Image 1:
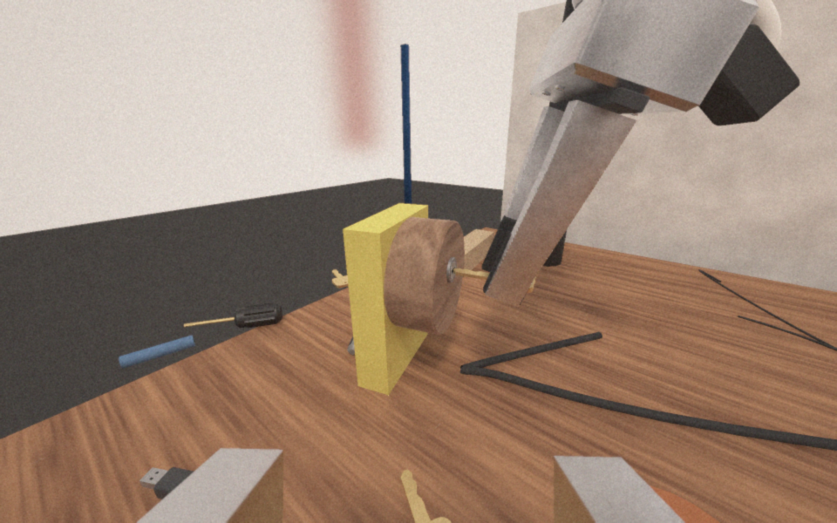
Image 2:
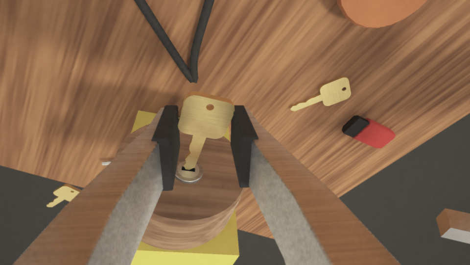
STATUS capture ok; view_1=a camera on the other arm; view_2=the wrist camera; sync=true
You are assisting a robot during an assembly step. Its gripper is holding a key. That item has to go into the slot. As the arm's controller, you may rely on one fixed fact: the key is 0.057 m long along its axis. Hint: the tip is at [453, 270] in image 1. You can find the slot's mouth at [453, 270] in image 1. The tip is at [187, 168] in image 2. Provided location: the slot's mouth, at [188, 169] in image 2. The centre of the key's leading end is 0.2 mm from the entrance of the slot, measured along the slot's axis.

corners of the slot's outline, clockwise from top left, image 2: [181, 166], [195, 168], [195, 171], [181, 170]
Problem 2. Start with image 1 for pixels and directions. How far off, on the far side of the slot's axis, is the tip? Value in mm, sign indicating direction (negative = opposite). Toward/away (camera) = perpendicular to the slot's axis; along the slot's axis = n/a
0.9
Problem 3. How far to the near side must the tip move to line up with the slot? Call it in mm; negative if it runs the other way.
0.9
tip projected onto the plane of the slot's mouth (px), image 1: [453, 270]
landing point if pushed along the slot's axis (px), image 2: [187, 168]
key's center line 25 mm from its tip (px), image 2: [197, 140]
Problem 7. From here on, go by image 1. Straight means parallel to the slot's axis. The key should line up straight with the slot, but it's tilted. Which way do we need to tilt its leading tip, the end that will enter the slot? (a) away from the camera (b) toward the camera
b
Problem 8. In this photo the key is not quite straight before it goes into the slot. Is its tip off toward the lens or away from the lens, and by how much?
Away from the lens, 3°
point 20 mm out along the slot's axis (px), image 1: [480, 274]
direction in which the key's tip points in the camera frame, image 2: [-0.34, 0.71, 0.62]
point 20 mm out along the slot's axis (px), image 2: [194, 147]
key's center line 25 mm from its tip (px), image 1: [487, 276]
